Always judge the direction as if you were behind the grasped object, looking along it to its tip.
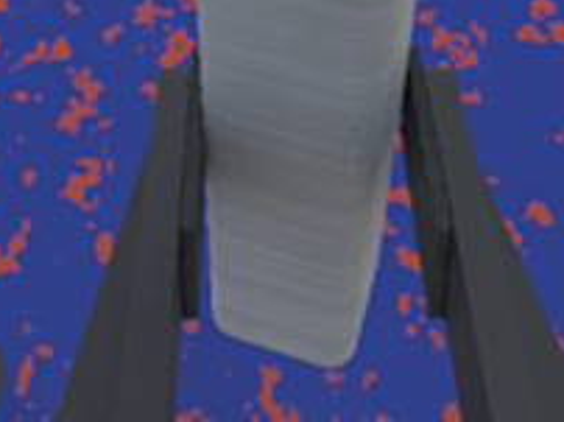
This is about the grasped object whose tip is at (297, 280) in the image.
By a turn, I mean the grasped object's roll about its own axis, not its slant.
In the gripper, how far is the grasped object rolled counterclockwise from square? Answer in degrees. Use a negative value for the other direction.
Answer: -18.0
